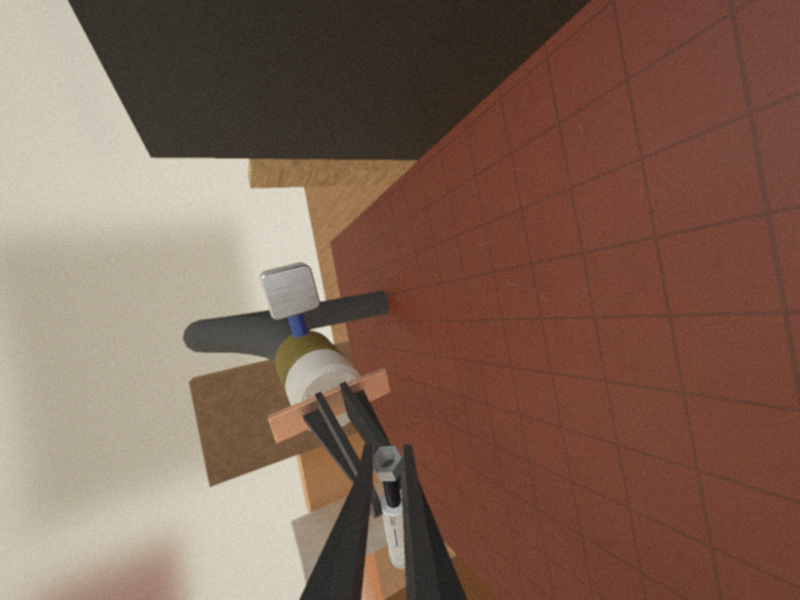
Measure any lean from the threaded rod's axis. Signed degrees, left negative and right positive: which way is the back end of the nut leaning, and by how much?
-9°
